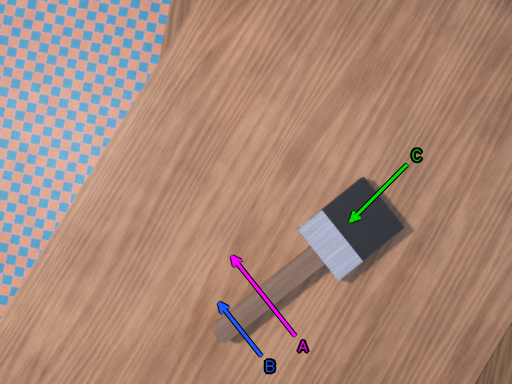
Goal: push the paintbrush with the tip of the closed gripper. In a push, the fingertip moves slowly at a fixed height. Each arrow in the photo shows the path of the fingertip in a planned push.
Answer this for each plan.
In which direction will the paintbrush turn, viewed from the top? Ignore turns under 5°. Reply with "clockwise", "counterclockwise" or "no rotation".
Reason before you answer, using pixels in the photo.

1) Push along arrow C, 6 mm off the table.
Center of mass: (319, 252)
Path: (406, 165) to (351, 220)
The line of the push goes through the center of mass.
That leaves almost no lever to turn it.
Answer: no rotation
